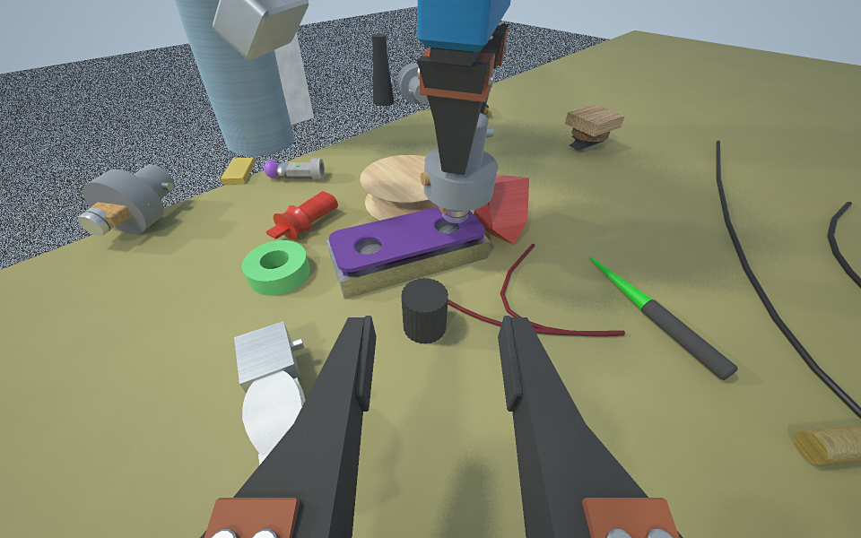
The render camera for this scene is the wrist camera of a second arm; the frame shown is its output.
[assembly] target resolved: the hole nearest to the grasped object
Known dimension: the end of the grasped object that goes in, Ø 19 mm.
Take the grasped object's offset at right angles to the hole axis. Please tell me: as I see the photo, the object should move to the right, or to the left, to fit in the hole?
To the left

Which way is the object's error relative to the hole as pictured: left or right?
Right

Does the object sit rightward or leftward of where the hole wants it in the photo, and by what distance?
Rightward, 5 mm

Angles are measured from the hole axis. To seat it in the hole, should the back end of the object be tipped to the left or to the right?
left

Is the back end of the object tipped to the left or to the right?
right
